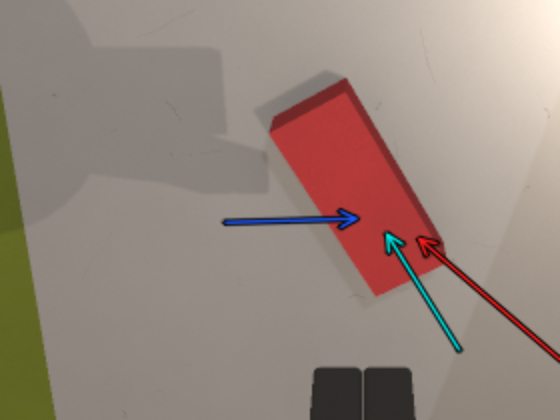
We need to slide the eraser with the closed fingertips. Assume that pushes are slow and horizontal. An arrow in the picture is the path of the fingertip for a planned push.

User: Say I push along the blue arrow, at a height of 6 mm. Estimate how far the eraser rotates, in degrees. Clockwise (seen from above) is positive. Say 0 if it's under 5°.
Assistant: -22
